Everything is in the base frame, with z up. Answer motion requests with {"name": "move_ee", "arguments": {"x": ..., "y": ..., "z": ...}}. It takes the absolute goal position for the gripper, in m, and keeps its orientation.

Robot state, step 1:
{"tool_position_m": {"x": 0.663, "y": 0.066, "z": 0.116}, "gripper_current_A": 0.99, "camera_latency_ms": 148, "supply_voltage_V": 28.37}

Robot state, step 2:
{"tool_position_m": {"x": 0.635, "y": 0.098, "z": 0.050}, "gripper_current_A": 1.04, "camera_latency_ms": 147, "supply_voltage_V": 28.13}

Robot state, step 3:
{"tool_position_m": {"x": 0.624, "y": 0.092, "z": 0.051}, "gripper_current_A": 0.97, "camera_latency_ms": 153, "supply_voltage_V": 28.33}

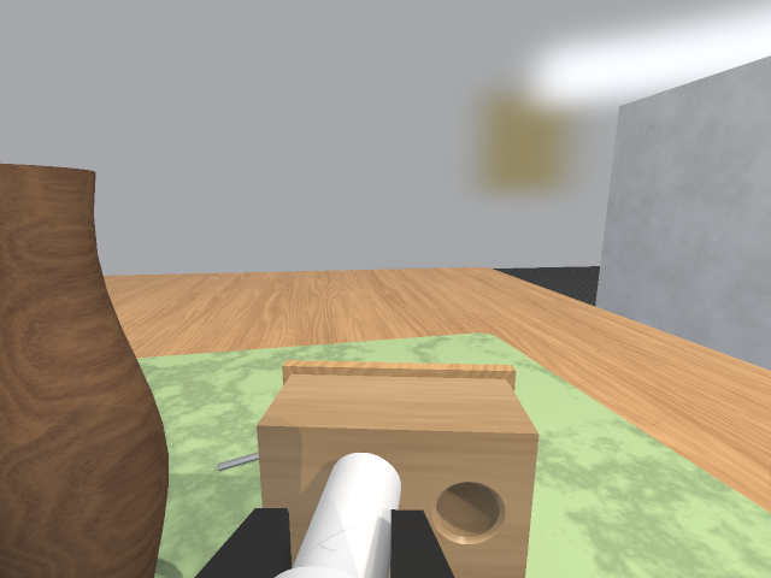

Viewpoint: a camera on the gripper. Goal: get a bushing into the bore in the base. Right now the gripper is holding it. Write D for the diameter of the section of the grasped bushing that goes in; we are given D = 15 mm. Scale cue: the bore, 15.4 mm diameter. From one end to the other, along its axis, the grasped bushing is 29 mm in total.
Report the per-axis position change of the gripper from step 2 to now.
{"x": -0.011, "y": -0.006, "z": 0.001}
